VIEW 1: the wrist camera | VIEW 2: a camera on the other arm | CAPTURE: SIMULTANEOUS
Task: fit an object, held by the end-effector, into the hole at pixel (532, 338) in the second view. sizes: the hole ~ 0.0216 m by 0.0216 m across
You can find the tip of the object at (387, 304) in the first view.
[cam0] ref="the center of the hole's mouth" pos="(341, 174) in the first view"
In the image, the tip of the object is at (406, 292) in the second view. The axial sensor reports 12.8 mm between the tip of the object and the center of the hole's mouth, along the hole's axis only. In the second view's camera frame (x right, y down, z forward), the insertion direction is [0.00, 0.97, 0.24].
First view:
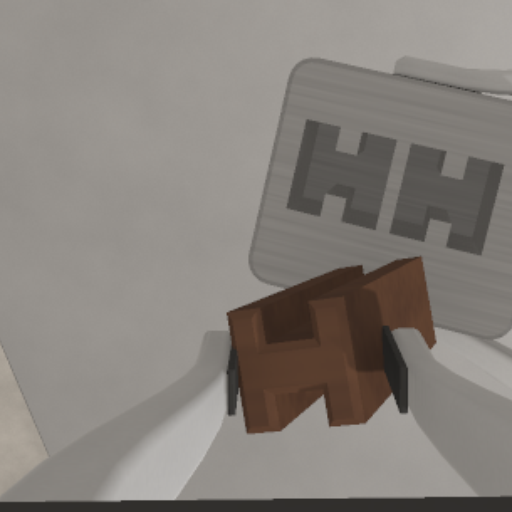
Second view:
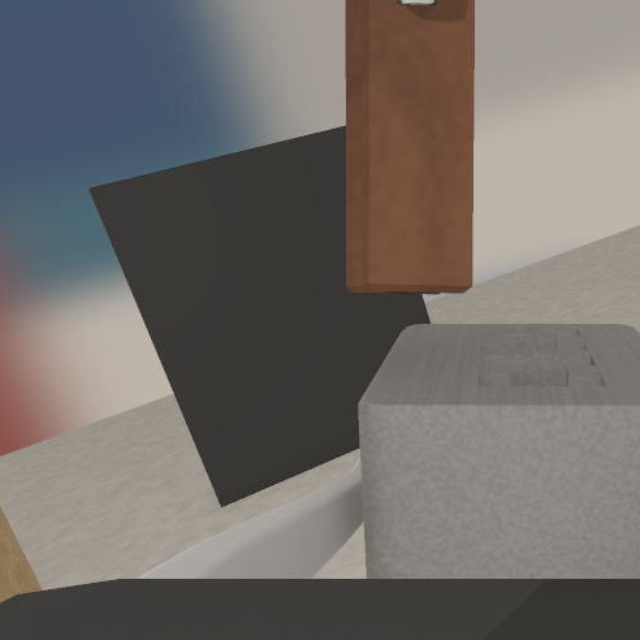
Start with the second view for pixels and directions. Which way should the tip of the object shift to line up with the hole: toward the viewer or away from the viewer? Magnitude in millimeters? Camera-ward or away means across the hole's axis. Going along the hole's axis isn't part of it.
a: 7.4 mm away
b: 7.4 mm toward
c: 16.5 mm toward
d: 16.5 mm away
d
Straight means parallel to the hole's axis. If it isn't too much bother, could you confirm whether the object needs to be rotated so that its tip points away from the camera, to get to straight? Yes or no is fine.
Yes
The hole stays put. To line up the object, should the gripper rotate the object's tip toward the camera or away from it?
Rotate the tip 11° away from the camera.
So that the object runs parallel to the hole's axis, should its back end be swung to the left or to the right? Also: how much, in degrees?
1° left
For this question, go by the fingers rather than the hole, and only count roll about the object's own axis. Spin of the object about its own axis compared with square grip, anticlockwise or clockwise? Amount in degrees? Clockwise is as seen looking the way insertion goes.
9° anticlockwise
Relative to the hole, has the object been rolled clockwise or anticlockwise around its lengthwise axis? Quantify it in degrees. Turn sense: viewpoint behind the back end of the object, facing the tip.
24° anticlockwise
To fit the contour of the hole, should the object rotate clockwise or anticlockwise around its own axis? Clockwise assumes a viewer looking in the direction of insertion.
clockwise
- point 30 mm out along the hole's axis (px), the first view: (329, 183)
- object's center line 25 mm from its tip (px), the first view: (361, 321)
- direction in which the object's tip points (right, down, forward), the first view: [0.32, -0.03, 0.95]
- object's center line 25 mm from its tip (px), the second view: (407, 157)
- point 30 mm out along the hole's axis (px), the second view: (534, 196)
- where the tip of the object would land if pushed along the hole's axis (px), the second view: (408, 359)
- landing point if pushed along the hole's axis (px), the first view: (389, 293)
